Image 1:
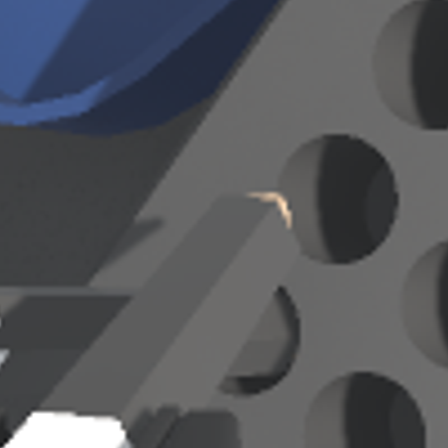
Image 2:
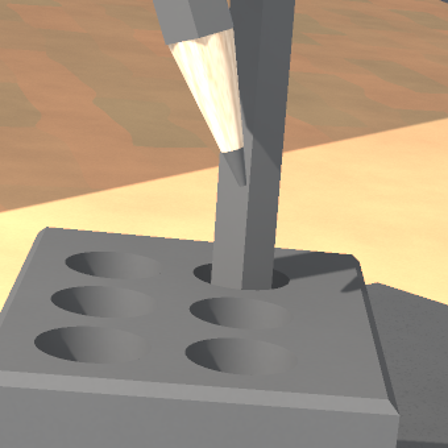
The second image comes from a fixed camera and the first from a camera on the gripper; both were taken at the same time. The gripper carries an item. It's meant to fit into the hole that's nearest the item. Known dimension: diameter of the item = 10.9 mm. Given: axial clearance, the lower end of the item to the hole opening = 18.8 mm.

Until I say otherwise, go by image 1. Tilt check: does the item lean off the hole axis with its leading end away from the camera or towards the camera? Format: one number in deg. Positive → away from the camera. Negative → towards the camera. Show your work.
Leading end at [279, 197]
50 mm back along its center line: [189, 321]
If it were straight, that would be at [44, 171]
The difference has a component of 141.6 px towards the camera
At about 10.73 px/mm, that's 141.6 / 10.73 = 13.2 mm
Its back end leans asin(13.2 / 50) = 15° that way, so its leading end points away from the camera
Answer: 15

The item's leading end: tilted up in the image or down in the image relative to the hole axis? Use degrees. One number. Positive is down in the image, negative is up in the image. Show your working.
Leading end at [279, 197]
50 mm back along its center line: [189, 321]
If it were straight, that would be at [44, 171]
The difference has a component of 132.5 px down in the image
At about 11.75 px/mm, that's 132.5 / 11.75 = 11.3 mm
Its back end leans asin(11.3 / 50) = 13° that way, so its leading end points up in the image
Answer: -13

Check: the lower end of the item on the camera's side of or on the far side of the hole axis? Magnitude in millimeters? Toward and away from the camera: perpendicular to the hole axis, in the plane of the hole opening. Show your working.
Image 1: leading end at [279, 197], hole at [336, 199]
Image 2: leading end at [242, 185], hole at [241, 312]
Let g be the gap along the axis, d the offset away from image 1's camera, and s the offset downward in image 1
s ≈ 0.5 mm
In image 1 it looks 6.0 mm out along the axis: 0.37 g + 0.93 d = 6.0
In image 2 it looks 18.0 mm out along the axis: 0.96 g + 0.16 d + 0.25 s = 18.0
Solving: g = 18.8 mm, d = -1.0 mm
Answer: camera's side, 1.0 mm
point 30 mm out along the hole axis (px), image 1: [226, 186]
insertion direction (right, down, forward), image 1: [0.24, -0.07, 0.97]
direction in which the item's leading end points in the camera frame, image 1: [0.00, -0.32, 0.95]
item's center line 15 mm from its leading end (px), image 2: [213, 80]
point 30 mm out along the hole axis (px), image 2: [257, 107]
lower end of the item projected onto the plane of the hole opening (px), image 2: [233, 312]
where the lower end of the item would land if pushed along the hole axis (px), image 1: [344, 205]
